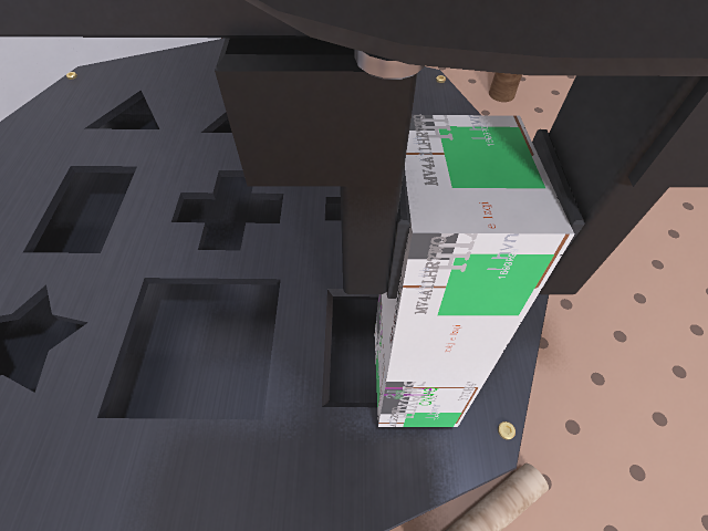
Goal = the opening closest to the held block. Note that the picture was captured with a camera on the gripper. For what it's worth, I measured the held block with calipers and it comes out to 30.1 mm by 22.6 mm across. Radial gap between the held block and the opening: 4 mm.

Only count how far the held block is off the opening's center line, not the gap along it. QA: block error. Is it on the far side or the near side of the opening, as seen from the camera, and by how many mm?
Near side, 9.8 mm
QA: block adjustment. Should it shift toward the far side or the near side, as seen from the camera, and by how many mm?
Far side, 9.8 mm
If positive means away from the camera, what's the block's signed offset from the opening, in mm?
-9.8 mm
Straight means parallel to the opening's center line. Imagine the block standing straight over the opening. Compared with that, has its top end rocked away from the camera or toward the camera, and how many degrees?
Away from the camera, 5.2 degrees.
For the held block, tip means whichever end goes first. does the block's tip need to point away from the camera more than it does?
yes
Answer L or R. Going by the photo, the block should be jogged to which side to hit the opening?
L
